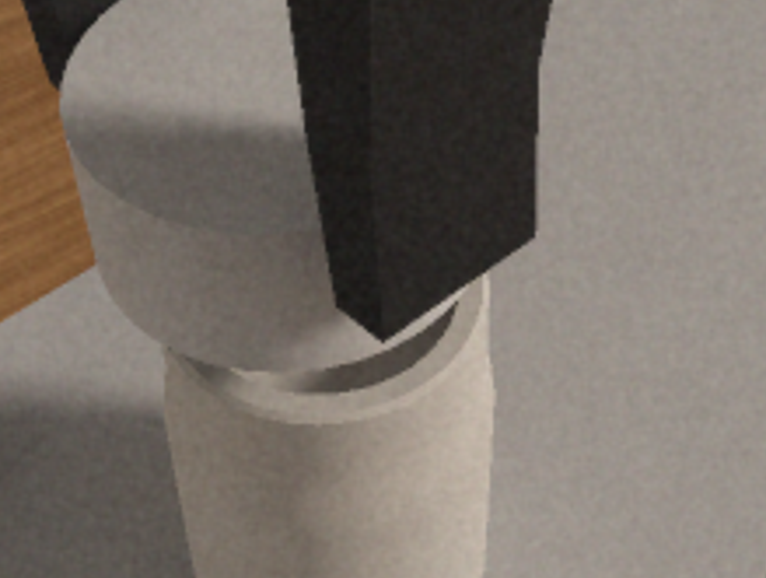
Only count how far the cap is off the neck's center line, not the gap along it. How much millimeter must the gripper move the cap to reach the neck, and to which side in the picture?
3.3 mm to the right
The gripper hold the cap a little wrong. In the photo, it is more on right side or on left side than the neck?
Left side
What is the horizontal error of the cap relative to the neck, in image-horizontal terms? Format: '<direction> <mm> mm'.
left 3.3 mm
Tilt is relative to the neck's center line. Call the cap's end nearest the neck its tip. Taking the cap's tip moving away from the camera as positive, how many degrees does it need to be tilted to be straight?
2.4°
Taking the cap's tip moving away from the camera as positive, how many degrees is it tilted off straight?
-2.4°
